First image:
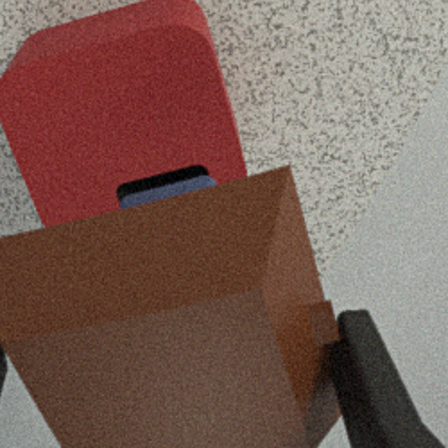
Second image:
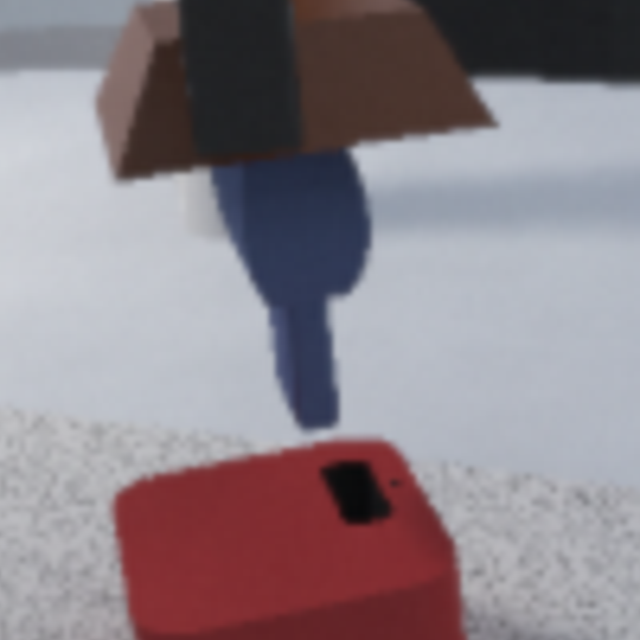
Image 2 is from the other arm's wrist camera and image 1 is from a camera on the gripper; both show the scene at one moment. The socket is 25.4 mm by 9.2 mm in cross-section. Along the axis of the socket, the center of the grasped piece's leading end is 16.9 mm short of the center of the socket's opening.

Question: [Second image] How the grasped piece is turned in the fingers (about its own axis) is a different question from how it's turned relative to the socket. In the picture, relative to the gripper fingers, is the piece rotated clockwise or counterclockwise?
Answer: It's rotated counterclockwise.
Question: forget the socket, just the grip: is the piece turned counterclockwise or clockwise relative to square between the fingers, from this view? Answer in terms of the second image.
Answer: counterclockwise
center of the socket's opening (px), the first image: (163, 188)
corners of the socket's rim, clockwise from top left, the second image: (317, 466), (365, 456), (398, 517), (346, 528)
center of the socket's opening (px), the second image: (356, 490)
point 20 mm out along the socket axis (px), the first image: (163, 228)
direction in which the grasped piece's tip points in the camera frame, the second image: [0.01, 0.89, 0.45]
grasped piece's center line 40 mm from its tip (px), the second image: (284, 182)
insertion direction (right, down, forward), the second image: [0.02, 0.90, 0.44]
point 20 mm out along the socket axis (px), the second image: (343, 388)
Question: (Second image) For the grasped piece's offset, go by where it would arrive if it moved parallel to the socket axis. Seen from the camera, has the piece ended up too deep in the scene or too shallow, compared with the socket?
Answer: Too deep
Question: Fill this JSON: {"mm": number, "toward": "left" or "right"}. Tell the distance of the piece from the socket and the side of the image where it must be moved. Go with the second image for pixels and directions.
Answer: {"mm": 6.4, "toward": "right"}
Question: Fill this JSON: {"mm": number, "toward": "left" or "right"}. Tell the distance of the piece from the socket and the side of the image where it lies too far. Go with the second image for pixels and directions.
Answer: {"mm": 6.4, "toward": "left"}
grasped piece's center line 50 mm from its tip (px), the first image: (167, 331)
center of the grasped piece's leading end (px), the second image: (308, 403)
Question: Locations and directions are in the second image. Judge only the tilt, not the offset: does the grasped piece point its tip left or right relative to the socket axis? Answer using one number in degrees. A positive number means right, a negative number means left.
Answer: 0
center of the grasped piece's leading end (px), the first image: (169, 198)
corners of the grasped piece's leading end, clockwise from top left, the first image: (120, 197), (210, 173), (218, 198), (130, 221)
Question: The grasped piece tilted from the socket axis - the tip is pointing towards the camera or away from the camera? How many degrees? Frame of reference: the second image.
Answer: away, 1°
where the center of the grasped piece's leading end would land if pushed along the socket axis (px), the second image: (319, 489)
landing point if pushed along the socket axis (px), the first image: (169, 166)
